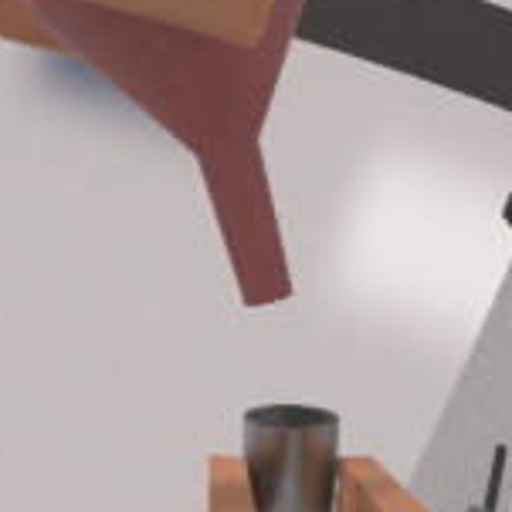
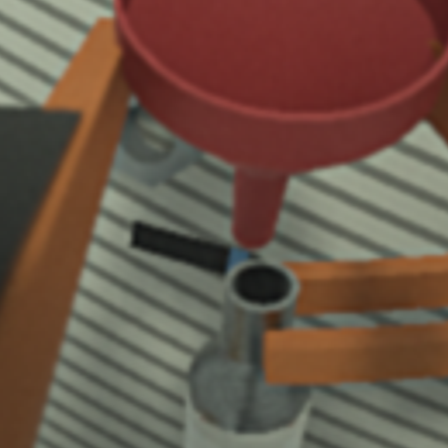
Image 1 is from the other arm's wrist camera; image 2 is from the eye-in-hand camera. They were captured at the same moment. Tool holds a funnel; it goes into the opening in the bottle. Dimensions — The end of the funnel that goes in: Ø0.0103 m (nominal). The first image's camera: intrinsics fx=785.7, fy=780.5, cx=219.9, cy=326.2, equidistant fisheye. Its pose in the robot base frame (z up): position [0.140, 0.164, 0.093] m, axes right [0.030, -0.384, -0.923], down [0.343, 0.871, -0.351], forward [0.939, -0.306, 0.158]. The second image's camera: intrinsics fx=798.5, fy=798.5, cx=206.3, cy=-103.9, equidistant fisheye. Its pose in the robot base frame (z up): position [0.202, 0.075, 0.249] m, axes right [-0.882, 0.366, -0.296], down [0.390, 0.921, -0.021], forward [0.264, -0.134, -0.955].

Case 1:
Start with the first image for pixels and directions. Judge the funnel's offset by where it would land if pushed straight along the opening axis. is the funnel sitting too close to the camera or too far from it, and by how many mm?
too far from the camera, 2.7 mm
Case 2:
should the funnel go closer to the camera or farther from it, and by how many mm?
closer to the camera, 2.7 mm
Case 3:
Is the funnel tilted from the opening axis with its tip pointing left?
No
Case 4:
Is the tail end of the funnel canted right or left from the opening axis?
Left
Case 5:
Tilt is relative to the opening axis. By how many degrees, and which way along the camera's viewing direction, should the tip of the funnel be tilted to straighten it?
3° toward the camera
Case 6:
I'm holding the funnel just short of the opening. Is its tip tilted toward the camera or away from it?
Away from the camera.
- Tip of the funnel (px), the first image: [269, 299]
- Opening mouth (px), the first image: [291, 416]
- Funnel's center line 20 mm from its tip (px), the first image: [236, 180]
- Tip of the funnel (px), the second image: [252, 231]
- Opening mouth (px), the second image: [261, 284]
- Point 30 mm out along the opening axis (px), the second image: [273, 175]
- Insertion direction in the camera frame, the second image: [-0.04, 0.95, 0.31]
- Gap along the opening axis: 18.7 mm
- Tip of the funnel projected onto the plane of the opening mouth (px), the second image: [246, 296]
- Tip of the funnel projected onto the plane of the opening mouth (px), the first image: [265, 411]
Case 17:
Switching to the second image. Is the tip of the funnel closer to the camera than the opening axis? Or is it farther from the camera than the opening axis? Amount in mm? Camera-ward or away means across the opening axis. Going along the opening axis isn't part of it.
4.1 mm closer
